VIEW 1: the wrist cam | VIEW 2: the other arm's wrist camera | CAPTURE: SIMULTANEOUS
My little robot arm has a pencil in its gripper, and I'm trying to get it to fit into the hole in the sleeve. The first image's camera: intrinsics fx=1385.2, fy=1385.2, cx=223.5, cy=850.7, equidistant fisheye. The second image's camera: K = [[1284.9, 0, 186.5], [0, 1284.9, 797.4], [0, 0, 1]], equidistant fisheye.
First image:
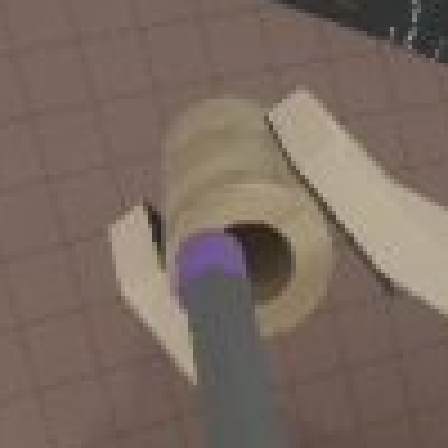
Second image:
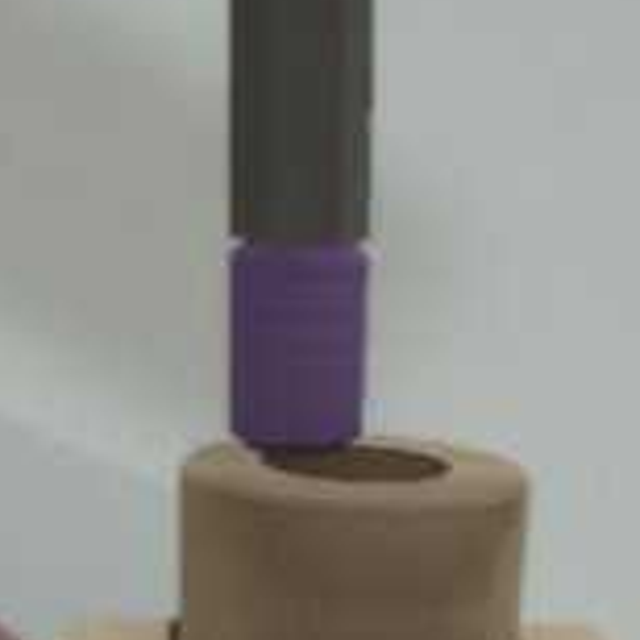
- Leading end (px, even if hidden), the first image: (208, 257)
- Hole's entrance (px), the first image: (249, 263)
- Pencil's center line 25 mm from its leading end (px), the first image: (223, 334)
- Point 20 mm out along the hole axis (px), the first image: (259, 316)
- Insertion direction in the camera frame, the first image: [-0.04, -0.67, 0.74]
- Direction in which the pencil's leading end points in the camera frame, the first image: [-0.08, -0.71, 0.70]
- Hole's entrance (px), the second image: (356, 462)
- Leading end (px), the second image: (295, 443)
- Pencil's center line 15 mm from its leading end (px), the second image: (299, 212)
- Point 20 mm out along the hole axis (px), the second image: (365, 138)
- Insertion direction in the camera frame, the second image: [0.00, 0.89, 0.45]
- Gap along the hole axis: 0.0003 m
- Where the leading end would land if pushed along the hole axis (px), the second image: (295, 448)
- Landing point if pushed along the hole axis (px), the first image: (208, 256)
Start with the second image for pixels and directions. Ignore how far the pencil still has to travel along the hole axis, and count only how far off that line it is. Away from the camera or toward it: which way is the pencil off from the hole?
away
